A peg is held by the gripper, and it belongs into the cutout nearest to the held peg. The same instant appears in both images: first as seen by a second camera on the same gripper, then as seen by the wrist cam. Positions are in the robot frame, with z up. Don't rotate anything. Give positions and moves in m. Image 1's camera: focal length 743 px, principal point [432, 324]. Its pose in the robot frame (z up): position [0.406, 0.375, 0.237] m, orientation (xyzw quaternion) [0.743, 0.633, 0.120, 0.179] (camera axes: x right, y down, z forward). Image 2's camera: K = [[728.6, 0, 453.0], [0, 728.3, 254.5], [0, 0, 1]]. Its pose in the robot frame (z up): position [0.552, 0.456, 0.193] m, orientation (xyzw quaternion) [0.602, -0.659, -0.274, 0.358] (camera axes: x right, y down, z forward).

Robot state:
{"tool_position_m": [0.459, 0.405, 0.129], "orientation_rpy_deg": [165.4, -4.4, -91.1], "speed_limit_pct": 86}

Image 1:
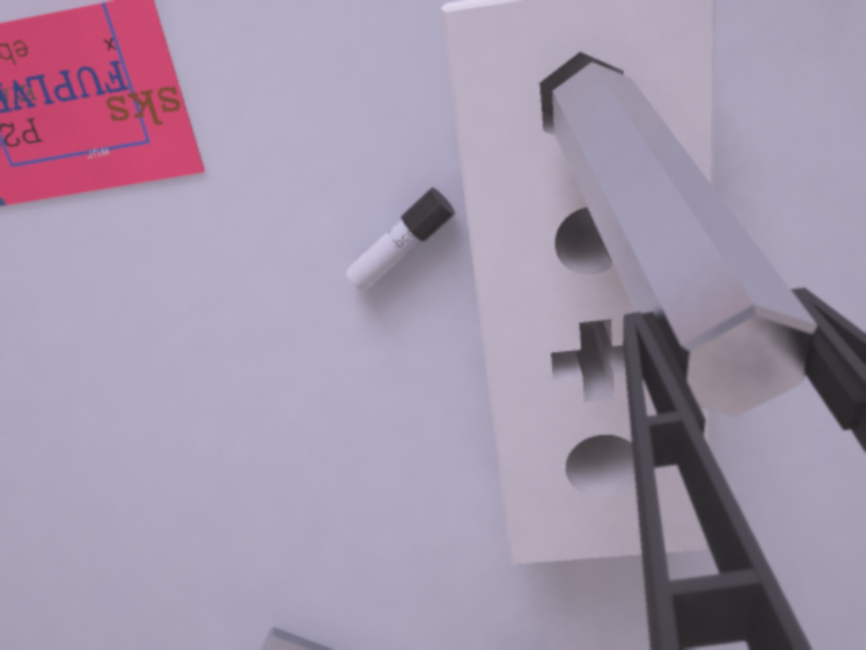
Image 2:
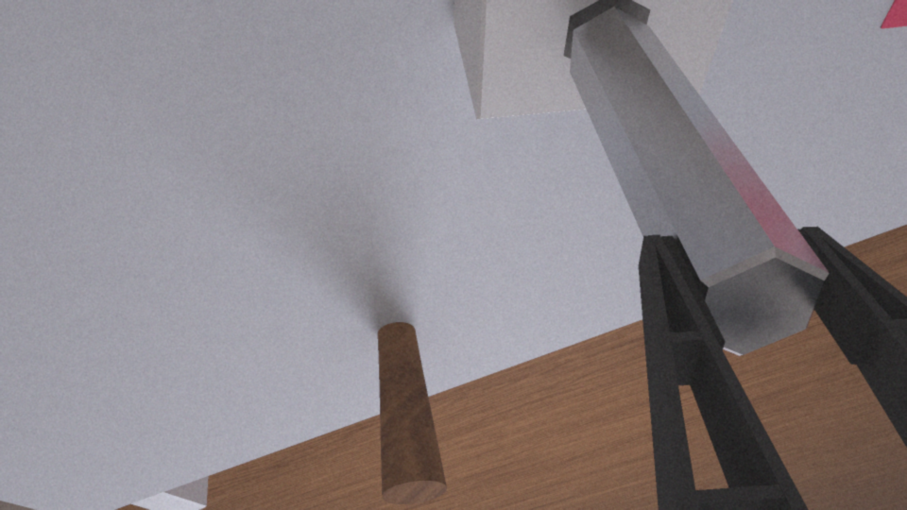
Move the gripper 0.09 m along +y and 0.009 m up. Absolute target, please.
[0.459, 0.495, 0.138]
